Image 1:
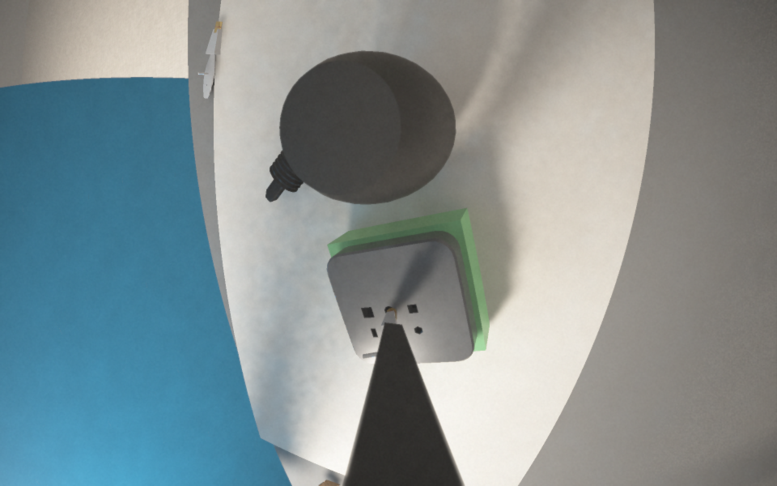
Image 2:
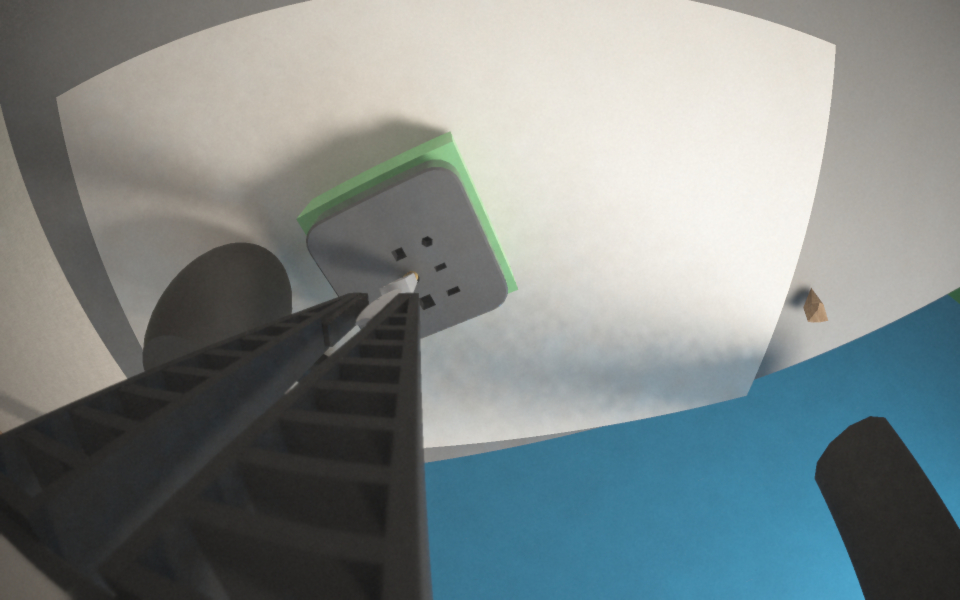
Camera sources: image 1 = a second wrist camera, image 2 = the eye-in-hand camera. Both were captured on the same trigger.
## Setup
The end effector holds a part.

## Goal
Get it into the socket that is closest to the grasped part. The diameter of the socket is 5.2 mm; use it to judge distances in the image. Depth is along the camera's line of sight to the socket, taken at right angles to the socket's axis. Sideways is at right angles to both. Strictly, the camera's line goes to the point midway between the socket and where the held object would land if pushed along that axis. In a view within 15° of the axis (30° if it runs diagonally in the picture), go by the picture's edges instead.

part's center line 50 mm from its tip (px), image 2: (370, 314)
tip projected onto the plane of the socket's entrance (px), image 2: (412, 275)
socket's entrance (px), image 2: (413, 279)
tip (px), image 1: (391, 312)
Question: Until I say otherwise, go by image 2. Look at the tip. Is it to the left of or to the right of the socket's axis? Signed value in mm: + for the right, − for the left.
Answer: 0
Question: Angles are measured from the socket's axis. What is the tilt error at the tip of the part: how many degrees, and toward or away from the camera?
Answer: 15° away from the camera
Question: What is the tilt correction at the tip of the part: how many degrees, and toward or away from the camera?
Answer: 15° toward the camera
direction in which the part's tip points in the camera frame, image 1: [0.02, -0.19, 0.98]
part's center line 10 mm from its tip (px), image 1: (391, 320)
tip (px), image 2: (412, 276)
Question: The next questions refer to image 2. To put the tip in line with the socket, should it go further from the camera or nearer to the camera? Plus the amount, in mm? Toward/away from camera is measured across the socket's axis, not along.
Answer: further, 1 mm
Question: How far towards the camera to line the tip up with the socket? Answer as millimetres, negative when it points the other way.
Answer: -1
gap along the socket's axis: 1 mm
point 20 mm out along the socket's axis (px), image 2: (410, 306)
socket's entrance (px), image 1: (389, 310)
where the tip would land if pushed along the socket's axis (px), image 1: (392, 311)
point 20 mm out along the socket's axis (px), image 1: (374, 332)
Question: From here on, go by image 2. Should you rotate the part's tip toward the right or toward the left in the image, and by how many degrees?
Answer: Toward the left, 12°
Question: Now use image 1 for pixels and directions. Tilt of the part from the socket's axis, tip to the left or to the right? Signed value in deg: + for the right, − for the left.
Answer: -12
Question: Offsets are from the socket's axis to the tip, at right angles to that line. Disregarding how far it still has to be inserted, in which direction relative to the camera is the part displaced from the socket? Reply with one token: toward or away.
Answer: toward
